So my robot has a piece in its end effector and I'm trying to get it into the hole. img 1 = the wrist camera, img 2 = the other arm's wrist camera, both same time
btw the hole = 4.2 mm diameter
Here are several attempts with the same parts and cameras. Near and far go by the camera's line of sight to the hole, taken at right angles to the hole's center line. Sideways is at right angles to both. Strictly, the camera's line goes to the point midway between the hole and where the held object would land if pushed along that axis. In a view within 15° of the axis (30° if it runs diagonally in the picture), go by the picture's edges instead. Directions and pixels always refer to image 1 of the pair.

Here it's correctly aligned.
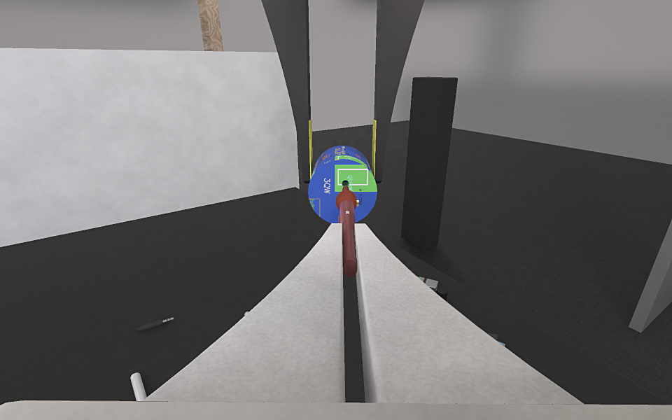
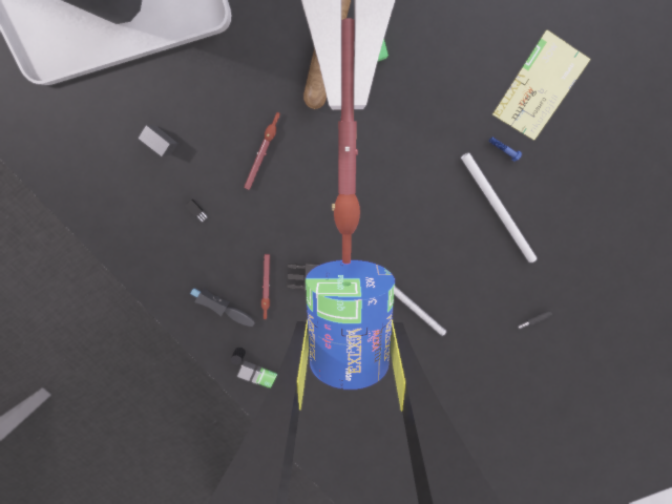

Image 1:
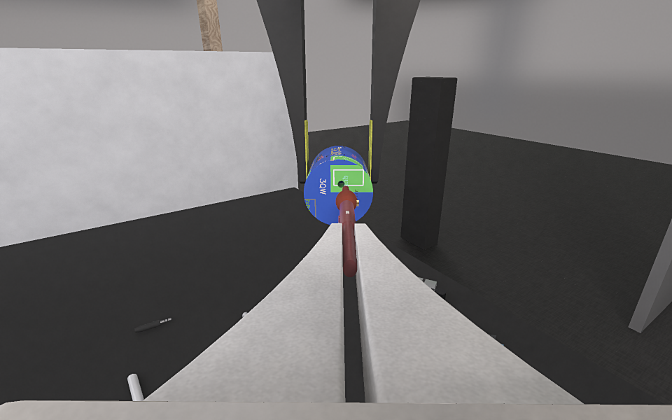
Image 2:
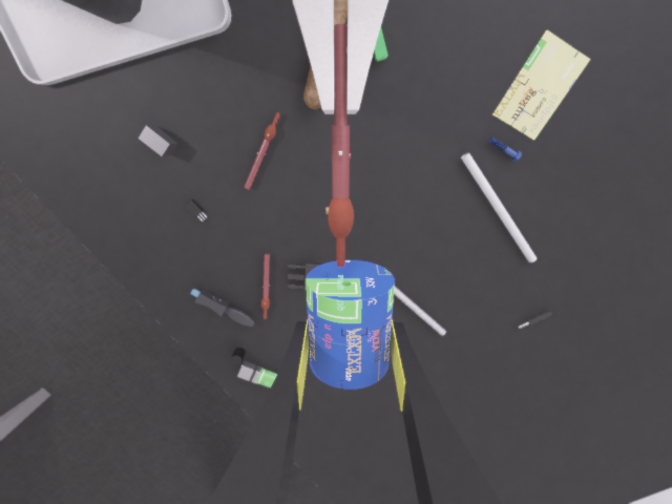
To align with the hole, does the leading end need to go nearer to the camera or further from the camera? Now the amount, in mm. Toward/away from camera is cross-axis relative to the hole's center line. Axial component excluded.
0 mm

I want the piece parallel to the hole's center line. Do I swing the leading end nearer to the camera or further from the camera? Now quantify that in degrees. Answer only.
0°

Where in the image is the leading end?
(345, 188)

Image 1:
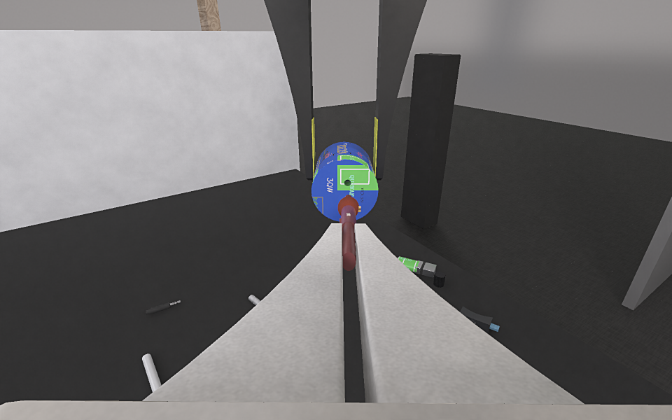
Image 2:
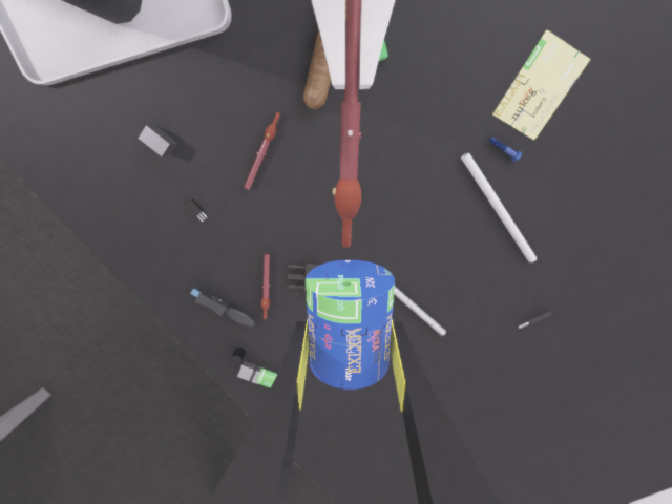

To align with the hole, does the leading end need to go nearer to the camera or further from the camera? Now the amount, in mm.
3 mm nearer

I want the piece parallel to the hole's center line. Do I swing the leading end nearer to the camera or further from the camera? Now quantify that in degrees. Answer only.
9° nearer

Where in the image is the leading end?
(348, 197)

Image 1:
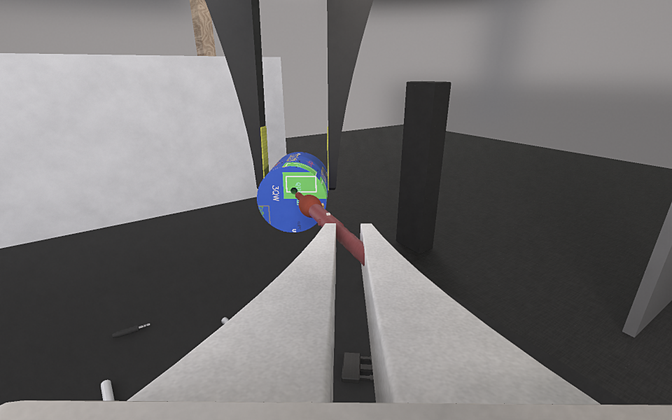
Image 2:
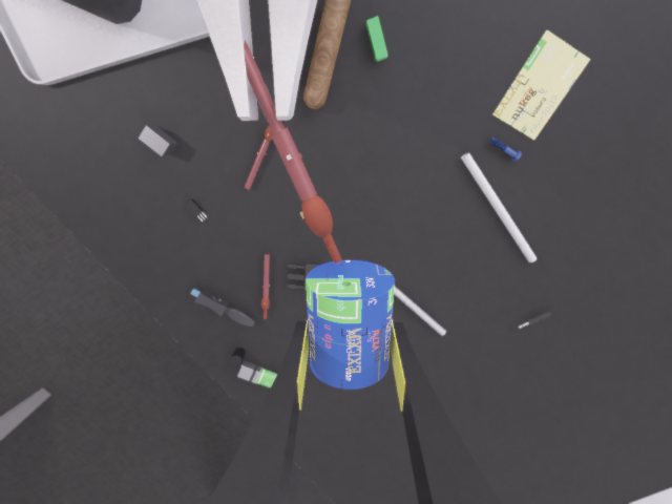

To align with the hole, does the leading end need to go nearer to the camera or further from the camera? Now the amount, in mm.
2 mm further

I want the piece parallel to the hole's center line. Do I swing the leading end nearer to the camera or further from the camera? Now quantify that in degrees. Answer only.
11° nearer

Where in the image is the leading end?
(298, 195)

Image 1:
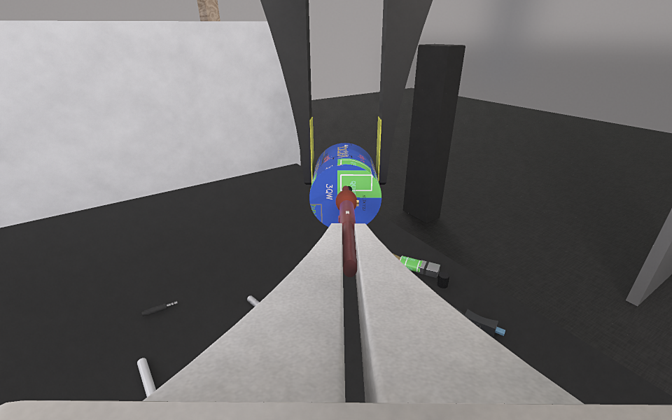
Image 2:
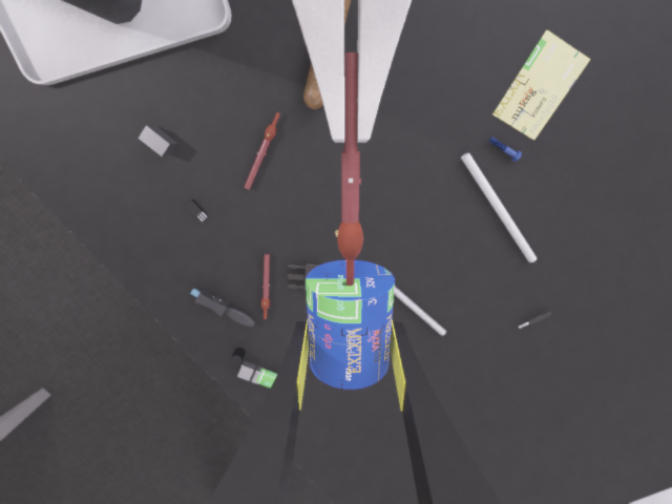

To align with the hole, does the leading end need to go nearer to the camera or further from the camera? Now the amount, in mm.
1 mm further

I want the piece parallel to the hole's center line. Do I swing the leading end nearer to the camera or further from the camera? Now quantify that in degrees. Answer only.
5° nearer

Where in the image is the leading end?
(345, 188)
